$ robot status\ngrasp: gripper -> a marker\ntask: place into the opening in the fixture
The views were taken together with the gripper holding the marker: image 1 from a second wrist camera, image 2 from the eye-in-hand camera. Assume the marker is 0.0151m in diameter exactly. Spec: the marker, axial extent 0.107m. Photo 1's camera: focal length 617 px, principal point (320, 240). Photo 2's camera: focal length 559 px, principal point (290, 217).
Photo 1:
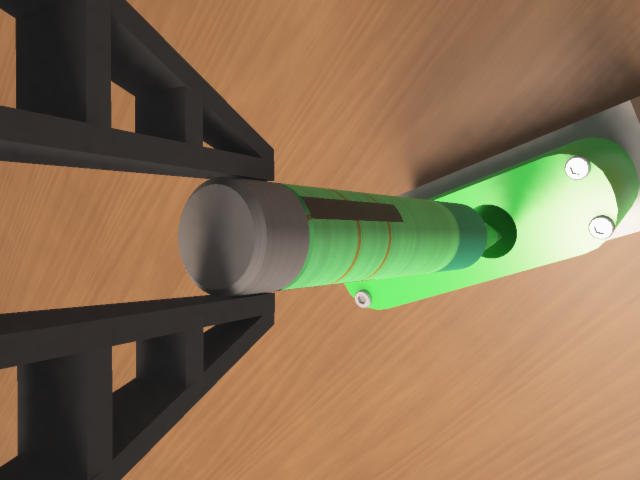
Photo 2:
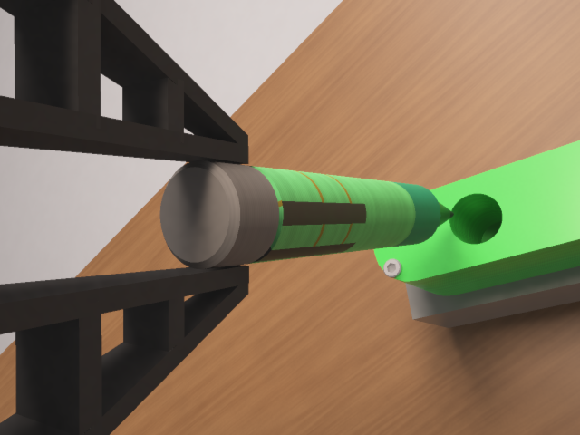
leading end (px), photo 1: (498, 236)
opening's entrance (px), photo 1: (489, 231)
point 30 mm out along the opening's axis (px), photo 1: (447, 260)
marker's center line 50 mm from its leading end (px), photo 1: (417, 236)
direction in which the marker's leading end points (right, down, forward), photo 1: [0.57, -0.01, 0.82]
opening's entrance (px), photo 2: (475, 218)
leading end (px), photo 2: (451, 214)
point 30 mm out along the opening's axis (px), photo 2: (442, 191)
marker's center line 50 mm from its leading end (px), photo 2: (377, 214)
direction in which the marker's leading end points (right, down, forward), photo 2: [0.57, -0.01, 0.82]
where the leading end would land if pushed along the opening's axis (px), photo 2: (458, 219)
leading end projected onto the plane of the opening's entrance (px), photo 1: (507, 230)

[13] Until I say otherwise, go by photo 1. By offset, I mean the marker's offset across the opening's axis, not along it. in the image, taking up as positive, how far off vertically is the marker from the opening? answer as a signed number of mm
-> +1 mm

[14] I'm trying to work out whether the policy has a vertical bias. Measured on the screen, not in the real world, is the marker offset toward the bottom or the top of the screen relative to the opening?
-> Top

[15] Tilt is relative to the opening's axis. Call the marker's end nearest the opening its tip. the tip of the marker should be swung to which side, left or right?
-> left

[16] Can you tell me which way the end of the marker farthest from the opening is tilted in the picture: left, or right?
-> Left

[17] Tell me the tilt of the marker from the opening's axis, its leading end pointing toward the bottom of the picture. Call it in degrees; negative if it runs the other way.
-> 13.8

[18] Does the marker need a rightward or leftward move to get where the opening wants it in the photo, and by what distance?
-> Leftward, 5 mm

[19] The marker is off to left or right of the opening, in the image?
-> Right
